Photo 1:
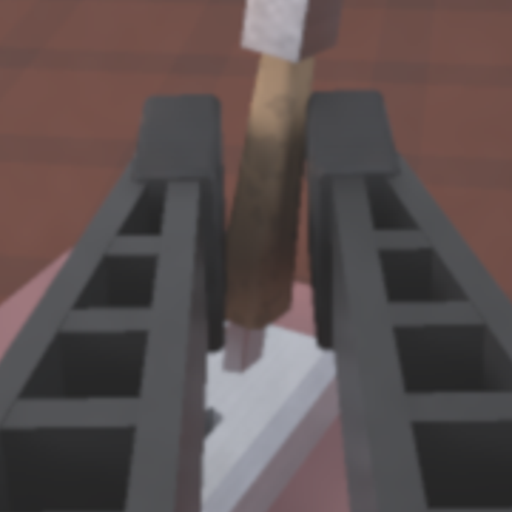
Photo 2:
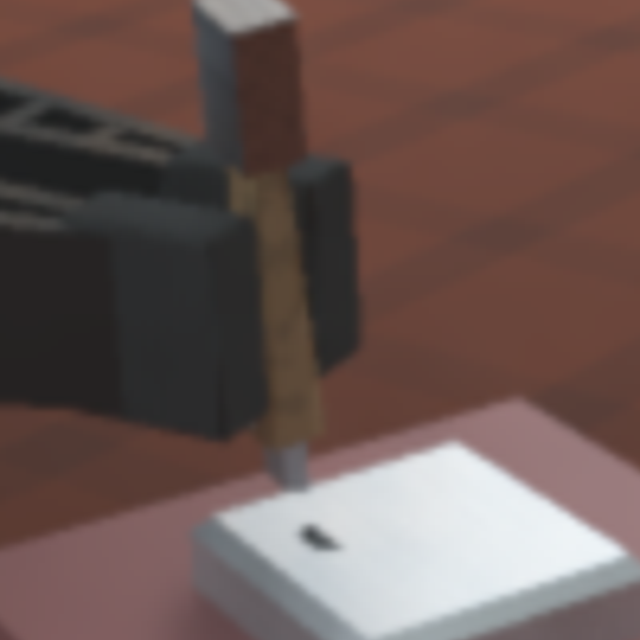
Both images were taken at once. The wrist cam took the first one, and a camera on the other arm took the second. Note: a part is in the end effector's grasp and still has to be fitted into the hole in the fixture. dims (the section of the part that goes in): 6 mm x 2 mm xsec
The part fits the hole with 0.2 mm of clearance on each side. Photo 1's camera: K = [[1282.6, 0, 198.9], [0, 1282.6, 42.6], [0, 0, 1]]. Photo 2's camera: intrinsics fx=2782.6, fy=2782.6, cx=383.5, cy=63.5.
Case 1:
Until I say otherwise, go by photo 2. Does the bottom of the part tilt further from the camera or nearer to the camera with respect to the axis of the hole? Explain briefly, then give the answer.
If it were straight, the part would be seen about 65° from end-on
It's seen about 55° from end-on
Its tail end leans 65 - 55 = 10° nearer to the camera, so its bottom points further from the camera
Final answer: Further
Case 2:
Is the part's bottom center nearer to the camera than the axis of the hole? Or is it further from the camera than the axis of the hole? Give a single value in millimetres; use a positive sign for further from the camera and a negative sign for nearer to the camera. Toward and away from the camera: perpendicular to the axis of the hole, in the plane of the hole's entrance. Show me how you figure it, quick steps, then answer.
Photo 2: bottom at (285, 479), hole at (317, 539)
Photo 1: bottom at (244, 362), hole at (204, 426)
Let g be the gap along the axis, d the offset away from photo 2's camera, and s the offset to the right in photo 2
s ≈ -2.5 mm
In photo 2 it looks 5.5 mm out along the axis: 0.89 g + 0.45 d = 5.5
In photo 1 it looks 4.3 mm across the axis (right is positive): -0.86 d - 0.51 s = 4.3
Solving: g = 8.0 mm, d = -3.5 mm
Final answer: -3.5
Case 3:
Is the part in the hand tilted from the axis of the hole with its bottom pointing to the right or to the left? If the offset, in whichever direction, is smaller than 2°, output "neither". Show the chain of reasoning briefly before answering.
Bottom at (285, 479)
30 mm back along its center line: (259, 187)
If it were straight, that would be at (264, 161)
The difference has a component of 6.7 px to the left
At about 11.74 px/mm, that's 6.7 / 11.74 = 0.6 mm
Its tail end leans asin(0.6 / 30) = 1° that way, so its bottom points to the right
Final answer: neither
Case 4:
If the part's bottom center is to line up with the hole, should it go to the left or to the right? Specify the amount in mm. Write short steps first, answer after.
Bottom at (285, 479), hole at (317, 539)
Gap along the axis ≈ 7.9 mm
Pushed straight in, it lands at (290, 559)
Its miss has a component of 27.8 px to the left
Scale that way ≈ 11.03 px/mm
Offset = 27.8 / 11.03 = 2.5 mm
Final answer: Right, 2.5 mm
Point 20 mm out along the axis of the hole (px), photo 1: (195, 258)
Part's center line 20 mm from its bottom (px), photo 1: (270, 179)
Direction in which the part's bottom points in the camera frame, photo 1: [-0.11, 0.95, 0.30]
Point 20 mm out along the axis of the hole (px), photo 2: (304, 336)
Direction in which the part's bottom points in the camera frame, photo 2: [0.06, 0.89, 0.46]
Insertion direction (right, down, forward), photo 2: [0.05, 0.96, 0.29]
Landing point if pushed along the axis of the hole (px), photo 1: (246, 426)
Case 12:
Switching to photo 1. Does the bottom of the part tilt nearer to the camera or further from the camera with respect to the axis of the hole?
Nearer
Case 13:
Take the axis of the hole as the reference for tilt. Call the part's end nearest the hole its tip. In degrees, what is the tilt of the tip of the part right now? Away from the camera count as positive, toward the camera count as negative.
-4°
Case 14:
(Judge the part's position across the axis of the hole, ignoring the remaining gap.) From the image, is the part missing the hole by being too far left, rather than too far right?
No
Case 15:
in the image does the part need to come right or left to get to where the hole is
left
